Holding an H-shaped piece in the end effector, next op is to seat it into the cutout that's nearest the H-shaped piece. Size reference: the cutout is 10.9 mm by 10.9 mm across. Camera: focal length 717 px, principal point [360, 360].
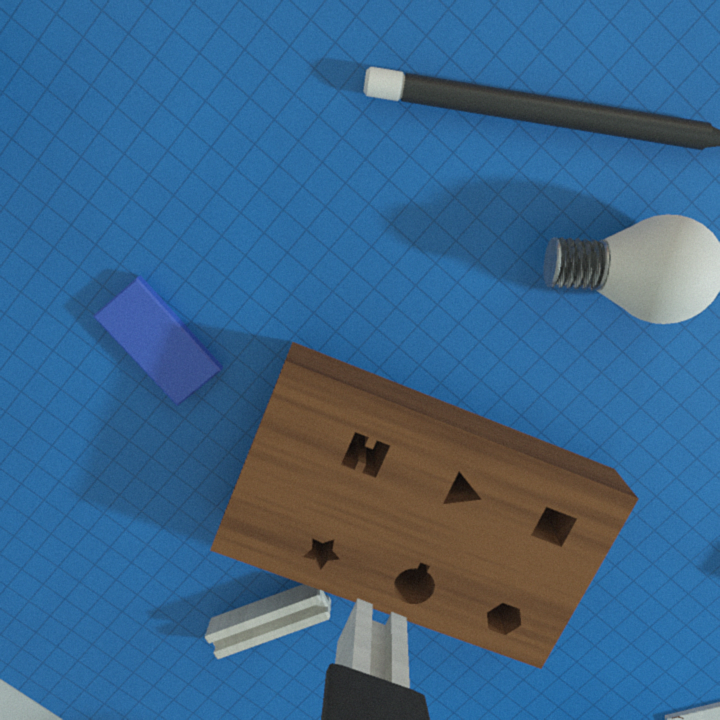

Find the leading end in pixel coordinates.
[371, 627]
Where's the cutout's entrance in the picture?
[365, 455]
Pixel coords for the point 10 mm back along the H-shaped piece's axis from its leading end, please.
[370, 662]
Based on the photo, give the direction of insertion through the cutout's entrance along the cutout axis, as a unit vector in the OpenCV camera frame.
[0.00, -0.28, 0.96]
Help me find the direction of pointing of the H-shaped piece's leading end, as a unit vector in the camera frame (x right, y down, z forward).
[0.04, -0.21, 0.98]
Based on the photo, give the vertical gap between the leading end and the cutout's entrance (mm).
77 mm
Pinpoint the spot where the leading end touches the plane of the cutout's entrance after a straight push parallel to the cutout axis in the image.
[368, 456]
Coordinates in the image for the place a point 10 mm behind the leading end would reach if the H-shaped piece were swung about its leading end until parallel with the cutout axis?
[372, 665]
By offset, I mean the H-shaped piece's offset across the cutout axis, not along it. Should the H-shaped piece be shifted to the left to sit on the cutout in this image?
Yes
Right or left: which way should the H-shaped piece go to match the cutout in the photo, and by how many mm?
Left, 1 mm
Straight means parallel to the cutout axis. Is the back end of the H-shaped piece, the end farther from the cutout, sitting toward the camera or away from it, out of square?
Toward the camera
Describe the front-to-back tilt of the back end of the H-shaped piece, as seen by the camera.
Leaning toward the camera
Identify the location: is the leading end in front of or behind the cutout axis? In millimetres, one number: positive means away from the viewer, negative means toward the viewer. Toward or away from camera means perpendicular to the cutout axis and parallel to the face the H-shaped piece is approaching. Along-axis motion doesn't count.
0
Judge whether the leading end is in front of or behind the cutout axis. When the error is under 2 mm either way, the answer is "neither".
neither
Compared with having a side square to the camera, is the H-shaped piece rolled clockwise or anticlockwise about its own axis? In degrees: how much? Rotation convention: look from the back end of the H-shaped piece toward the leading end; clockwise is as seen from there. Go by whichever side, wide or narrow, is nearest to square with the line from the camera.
Clockwise, 21 degrees
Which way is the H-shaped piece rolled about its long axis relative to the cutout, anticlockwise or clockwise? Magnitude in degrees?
0 degrees
